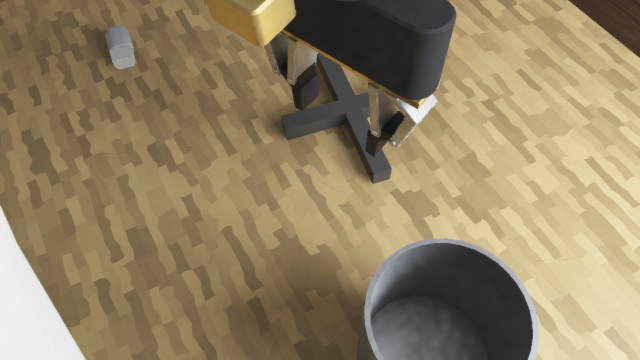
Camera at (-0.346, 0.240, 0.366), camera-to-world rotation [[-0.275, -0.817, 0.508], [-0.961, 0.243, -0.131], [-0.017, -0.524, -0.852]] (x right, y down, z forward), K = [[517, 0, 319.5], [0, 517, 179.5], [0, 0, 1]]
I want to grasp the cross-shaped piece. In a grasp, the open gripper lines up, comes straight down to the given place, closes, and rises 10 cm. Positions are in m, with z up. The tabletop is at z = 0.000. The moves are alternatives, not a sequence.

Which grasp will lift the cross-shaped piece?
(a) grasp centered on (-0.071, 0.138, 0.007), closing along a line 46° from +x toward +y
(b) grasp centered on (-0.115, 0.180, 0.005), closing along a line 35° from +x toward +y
(a)
